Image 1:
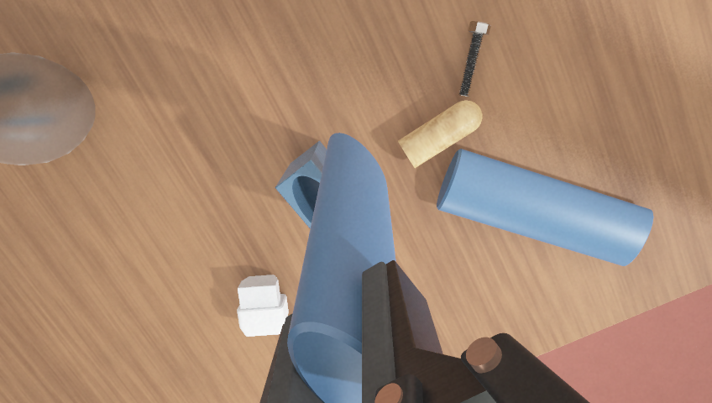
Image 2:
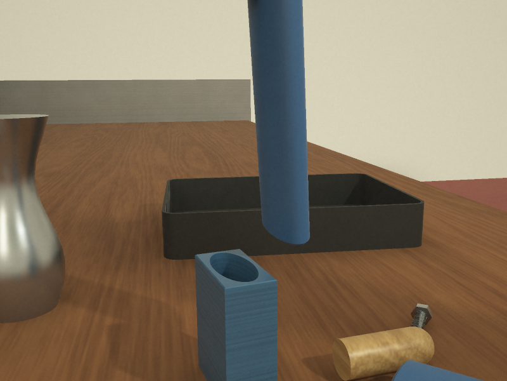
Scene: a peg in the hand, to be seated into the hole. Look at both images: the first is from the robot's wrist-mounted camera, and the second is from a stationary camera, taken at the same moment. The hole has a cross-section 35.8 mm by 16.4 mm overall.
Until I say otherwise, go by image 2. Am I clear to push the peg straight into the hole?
Not yet. Tilt the peg's rear end 3.3° right and 8.5° to the far side, pivoting on its leading end. Roll it 2.1° counterclockwise, as seen from its rear end. Move the peg 21.5 mm left and 16.1 mm to the near side. Then guide it straight in.
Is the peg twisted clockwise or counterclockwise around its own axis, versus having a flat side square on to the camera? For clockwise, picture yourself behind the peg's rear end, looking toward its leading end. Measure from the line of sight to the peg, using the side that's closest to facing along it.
counterclockwise
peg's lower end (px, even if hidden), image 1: (358, 167)
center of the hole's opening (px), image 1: (321, 208)
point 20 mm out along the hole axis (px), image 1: (318, 223)
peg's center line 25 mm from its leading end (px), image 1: (357, 192)
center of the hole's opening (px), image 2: (233, 266)
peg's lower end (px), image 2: (285, 229)
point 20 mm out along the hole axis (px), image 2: (232, 217)
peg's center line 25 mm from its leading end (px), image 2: (282, 174)
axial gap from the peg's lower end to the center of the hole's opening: 10.4 mm
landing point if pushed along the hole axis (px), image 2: (284, 253)
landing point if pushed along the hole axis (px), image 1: (358, 162)
